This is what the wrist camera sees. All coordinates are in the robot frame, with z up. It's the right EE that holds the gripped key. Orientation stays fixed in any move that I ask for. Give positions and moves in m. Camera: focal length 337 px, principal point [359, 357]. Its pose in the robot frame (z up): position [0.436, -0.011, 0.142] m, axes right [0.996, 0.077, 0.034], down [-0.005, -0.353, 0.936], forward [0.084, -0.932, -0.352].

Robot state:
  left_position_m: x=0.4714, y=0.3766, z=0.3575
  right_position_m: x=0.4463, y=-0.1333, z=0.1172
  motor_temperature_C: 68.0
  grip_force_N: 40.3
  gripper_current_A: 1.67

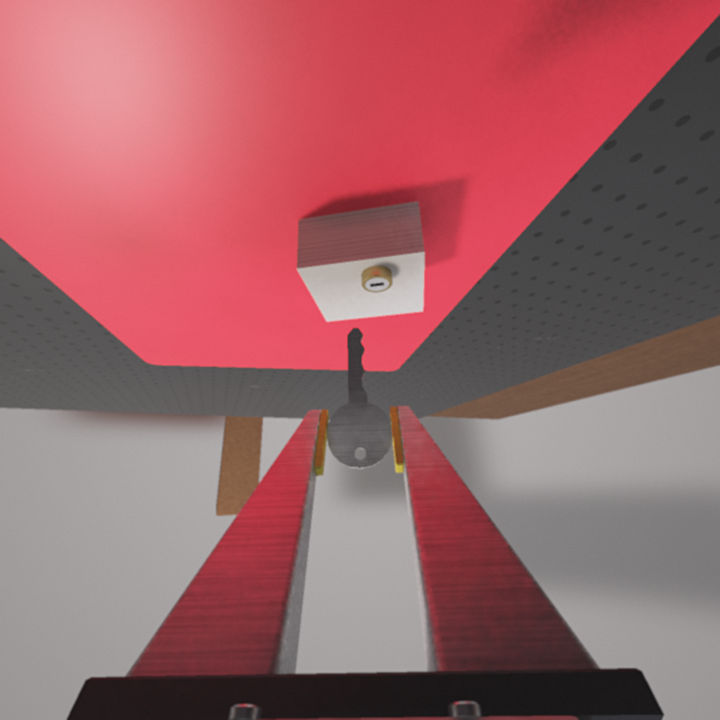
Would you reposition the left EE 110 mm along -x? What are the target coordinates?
x=0.3614, y=0.3766, z=0.3575
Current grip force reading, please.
40.3 N
